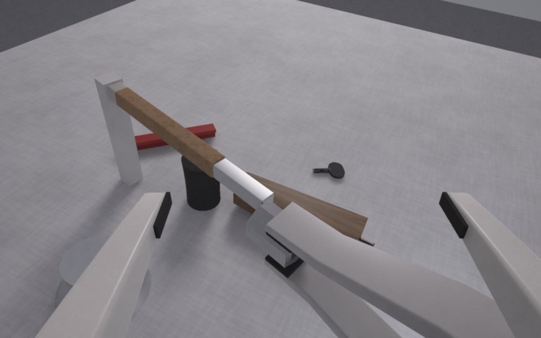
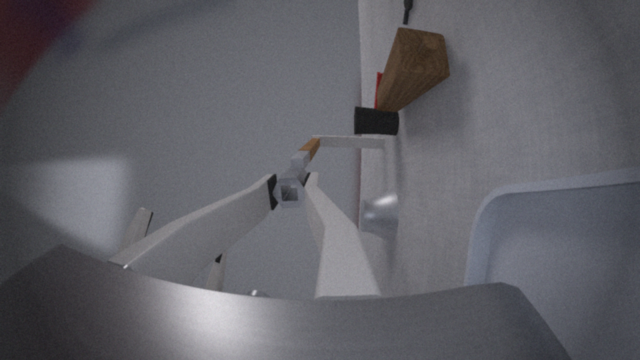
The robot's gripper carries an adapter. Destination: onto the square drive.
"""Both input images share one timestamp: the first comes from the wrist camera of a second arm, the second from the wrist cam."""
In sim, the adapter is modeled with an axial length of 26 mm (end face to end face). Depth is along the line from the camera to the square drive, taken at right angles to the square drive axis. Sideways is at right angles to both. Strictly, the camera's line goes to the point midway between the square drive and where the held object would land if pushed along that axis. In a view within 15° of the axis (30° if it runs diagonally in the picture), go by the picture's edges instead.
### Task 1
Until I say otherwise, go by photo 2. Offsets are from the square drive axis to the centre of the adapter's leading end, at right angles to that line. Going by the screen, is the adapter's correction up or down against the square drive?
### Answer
The correction is up on the screen.
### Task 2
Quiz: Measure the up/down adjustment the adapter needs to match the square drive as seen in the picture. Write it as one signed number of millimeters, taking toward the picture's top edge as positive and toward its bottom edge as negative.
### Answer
+10 mm
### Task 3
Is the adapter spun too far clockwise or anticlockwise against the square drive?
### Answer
anticlockwise
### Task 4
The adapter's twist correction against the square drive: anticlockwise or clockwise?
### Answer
The twist correction is clockwise.
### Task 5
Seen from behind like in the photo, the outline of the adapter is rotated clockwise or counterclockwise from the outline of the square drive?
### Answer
counterclockwise
